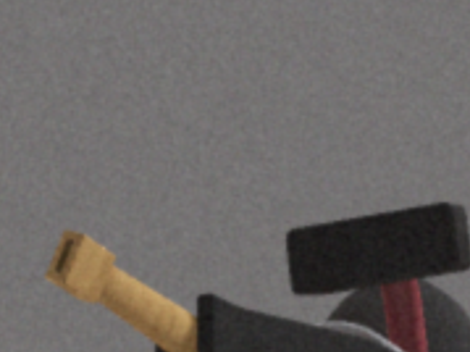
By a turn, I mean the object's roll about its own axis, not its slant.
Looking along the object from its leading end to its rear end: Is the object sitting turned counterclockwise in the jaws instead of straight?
no
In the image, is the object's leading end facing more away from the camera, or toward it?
toward
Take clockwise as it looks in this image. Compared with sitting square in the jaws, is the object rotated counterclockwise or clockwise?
clockwise
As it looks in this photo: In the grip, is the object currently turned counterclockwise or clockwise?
clockwise
